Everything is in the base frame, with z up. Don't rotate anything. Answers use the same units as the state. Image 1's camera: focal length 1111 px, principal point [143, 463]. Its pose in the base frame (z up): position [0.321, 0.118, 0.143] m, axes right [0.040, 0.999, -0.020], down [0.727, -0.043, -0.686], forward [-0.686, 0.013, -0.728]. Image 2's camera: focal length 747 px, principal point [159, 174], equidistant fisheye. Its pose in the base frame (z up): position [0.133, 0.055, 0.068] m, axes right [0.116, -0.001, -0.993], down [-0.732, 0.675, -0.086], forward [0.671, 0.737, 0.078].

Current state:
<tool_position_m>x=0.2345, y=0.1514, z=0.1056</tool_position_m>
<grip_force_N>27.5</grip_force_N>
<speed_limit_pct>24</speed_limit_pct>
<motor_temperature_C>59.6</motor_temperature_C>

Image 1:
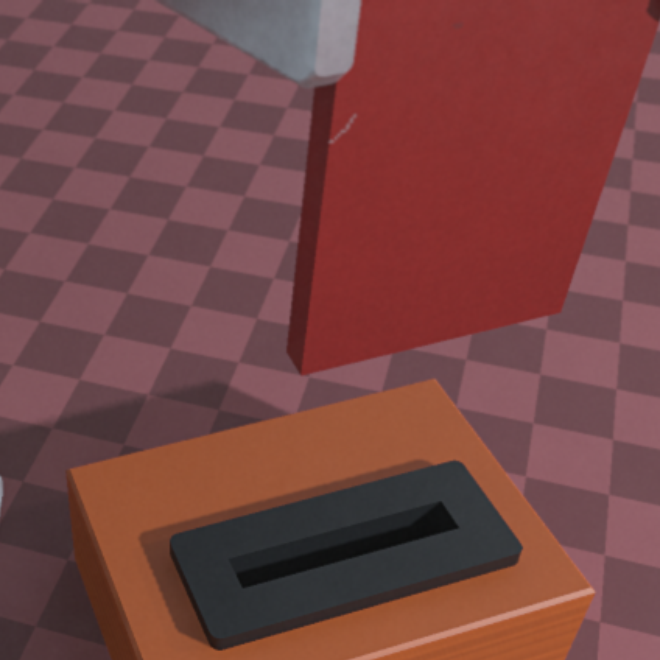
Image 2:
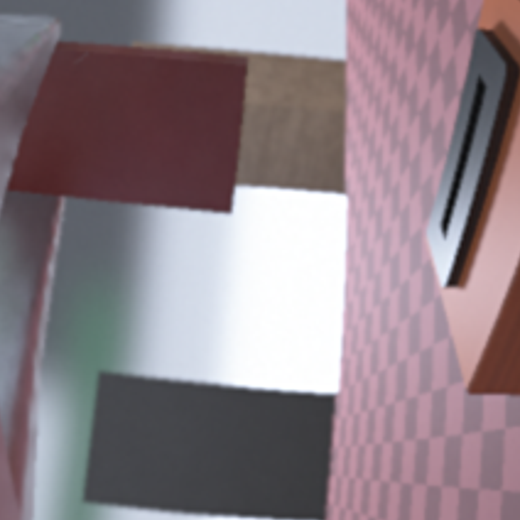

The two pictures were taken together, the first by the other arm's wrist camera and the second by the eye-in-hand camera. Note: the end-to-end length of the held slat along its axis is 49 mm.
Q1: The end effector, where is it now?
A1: x=0.2345, y=0.1514, z=0.1056
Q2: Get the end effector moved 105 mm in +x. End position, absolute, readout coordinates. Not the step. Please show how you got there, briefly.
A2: Now at x=0.2345, y=0.1514, z=0.1056
Move by x=0.1050, y=0.0000, z=0.0000
x: 0.2345 + 0.1050 = 0.3395
y: 0.1514 + 0.0000 = 0.1514
z: 0.1056 + 0.0000 = 0.1056
Answer: x=0.3395, y=0.1514, z=0.1056
